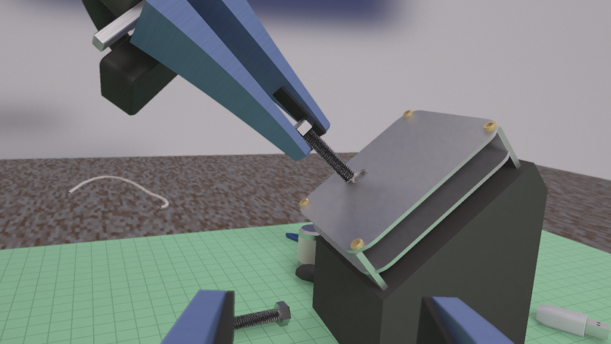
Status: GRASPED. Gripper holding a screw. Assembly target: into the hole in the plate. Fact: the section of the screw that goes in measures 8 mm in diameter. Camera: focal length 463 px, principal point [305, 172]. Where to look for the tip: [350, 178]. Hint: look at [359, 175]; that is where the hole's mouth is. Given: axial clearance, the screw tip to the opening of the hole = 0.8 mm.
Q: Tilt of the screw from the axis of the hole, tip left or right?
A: Right
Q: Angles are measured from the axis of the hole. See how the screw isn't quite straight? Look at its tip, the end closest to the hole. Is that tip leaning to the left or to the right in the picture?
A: Right
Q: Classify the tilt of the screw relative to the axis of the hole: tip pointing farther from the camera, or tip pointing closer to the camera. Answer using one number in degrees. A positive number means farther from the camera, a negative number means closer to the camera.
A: -7
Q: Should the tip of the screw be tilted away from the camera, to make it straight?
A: Yes
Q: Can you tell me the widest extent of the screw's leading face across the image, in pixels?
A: 13
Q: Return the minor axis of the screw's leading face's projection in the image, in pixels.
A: 4
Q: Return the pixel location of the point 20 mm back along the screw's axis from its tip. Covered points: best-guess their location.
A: [326, 153]
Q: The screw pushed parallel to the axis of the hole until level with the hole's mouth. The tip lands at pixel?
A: [351, 179]
